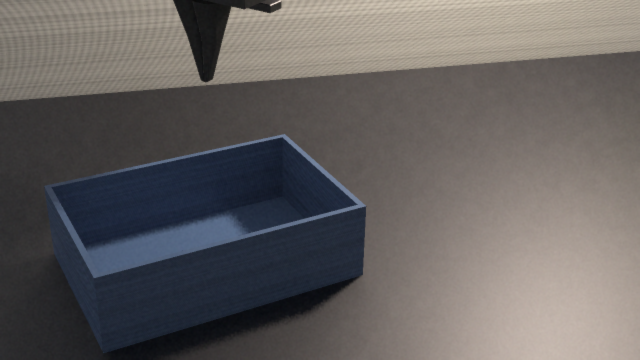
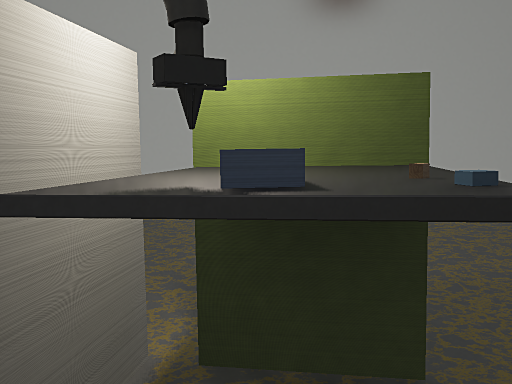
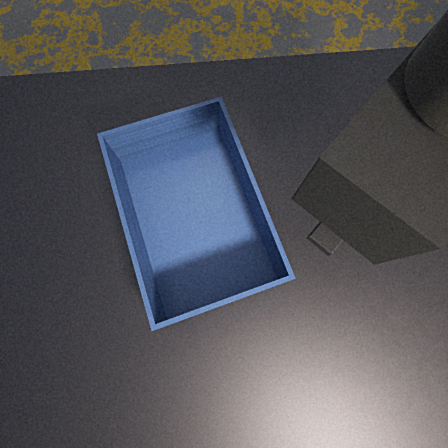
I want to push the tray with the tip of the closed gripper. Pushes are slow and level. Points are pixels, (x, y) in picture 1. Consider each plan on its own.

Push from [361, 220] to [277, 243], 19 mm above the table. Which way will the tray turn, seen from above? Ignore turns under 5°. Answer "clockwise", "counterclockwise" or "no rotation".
clockwise

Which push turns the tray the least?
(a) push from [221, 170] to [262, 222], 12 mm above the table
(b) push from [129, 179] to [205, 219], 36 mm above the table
(b)

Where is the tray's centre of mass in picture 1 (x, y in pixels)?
[205, 240]

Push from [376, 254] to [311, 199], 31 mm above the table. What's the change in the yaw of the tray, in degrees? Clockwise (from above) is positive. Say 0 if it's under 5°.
-26

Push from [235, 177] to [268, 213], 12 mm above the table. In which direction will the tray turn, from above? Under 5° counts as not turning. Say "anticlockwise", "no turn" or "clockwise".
clockwise

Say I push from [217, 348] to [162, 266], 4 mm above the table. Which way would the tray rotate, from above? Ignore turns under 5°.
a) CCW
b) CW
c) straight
b

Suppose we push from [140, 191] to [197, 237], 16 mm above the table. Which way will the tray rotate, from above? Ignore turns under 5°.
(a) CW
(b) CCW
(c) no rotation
c

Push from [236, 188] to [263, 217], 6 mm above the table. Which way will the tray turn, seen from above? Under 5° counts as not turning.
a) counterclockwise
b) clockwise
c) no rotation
b

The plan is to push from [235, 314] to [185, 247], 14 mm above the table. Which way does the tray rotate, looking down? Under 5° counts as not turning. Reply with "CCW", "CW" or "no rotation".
CW

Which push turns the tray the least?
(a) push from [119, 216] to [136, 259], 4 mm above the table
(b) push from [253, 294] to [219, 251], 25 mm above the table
(b)

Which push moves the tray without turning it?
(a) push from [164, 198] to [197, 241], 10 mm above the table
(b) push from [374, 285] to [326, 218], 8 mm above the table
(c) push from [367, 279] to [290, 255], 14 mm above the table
(a)
